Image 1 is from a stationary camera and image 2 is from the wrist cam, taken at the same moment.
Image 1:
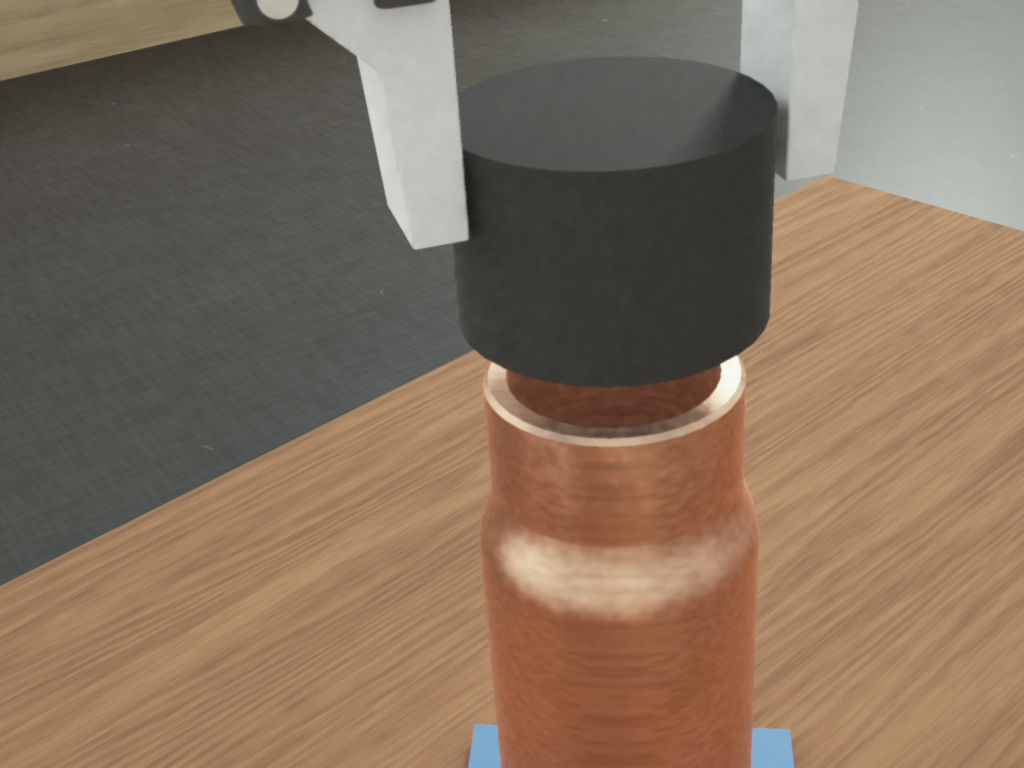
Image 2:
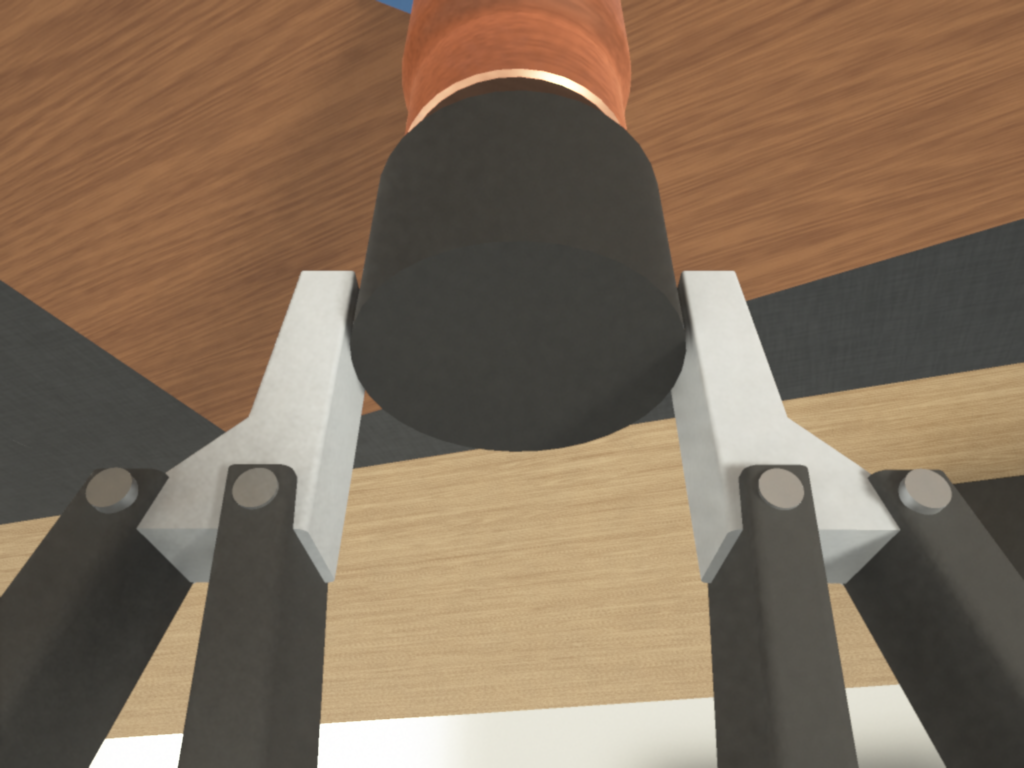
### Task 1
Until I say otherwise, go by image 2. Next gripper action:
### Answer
It's lined up and straight, so push it straight on.
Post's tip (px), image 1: (613, 370)
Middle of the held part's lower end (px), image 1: (613, 309)
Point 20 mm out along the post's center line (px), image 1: (609, 244)
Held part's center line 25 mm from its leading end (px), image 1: (608, 142)
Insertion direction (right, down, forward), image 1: [0.06, 0.86, 0.51]
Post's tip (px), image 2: (516, 179)
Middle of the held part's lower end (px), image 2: (518, 217)
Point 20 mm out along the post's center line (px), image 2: (515, 263)
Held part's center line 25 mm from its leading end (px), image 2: (517, 338)
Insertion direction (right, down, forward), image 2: [0.00, -0.79, 0.61]
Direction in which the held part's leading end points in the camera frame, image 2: [0.00, -0.79, 0.61]
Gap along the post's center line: 10 mm
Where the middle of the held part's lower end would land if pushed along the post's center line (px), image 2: (518, 178)
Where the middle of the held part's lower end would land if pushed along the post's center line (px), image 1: (614, 369)
